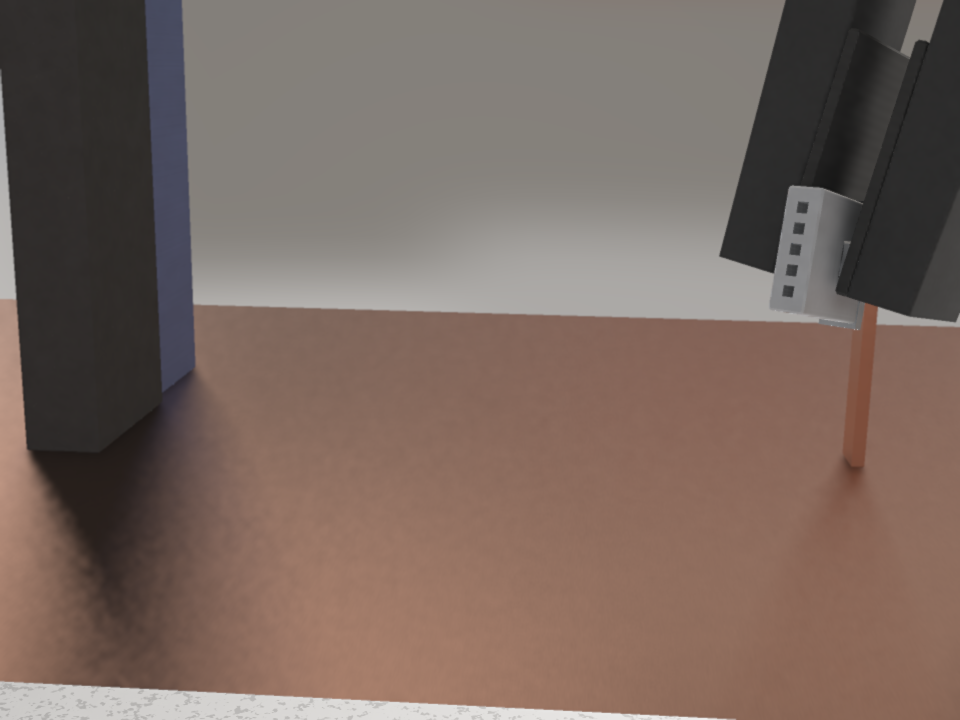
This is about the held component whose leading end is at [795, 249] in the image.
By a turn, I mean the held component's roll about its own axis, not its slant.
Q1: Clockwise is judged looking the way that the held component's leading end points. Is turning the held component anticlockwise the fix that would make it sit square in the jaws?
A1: Yes
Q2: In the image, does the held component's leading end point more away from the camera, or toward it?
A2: Toward
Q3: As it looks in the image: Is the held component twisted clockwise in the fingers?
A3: No
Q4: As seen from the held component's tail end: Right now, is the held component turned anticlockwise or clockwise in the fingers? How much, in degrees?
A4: Clockwise, 9°
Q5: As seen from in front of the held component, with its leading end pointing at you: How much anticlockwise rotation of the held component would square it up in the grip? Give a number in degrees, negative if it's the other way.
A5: -9
